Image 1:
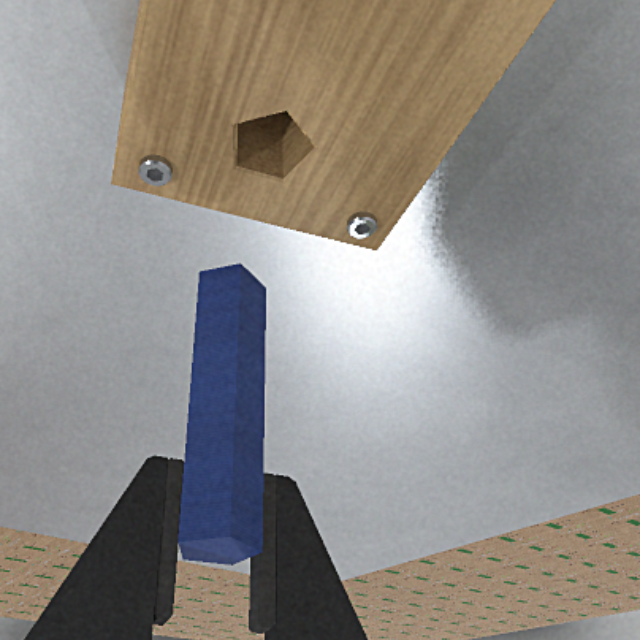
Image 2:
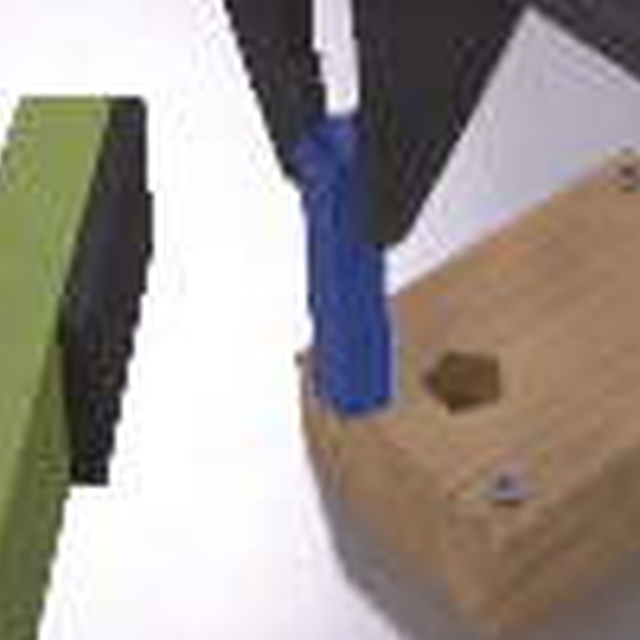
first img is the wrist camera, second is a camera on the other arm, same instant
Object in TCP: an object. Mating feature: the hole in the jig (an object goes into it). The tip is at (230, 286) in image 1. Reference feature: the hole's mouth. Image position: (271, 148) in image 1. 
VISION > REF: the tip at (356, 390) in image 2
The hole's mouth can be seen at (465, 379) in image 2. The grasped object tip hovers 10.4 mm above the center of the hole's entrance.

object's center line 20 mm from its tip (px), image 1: (224, 400)
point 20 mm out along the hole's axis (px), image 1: (271, 264)
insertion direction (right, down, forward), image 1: [-0.01, -0.89, 0.45]
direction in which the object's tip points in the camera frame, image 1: [0.00, -0.87, 0.49]
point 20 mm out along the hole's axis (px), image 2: (462, 272)
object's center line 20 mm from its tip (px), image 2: (350, 273)
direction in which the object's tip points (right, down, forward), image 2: [0.01, 0.84, 0.55]
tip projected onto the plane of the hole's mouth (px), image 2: (360, 445)
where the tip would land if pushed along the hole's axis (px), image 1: (231, 234)
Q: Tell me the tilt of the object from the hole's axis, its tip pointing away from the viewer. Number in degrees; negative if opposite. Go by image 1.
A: 2.5
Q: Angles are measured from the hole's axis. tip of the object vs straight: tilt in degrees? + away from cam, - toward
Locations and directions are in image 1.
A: +2.5°
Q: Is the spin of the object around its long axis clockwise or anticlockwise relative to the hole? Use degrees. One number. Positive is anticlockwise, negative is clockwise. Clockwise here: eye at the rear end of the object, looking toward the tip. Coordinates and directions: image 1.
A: 0.0
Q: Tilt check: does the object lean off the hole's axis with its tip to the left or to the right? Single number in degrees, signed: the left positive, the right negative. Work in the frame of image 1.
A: -0.7
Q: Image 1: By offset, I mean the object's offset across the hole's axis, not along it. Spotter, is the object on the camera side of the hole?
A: No
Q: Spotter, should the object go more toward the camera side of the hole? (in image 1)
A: Yes
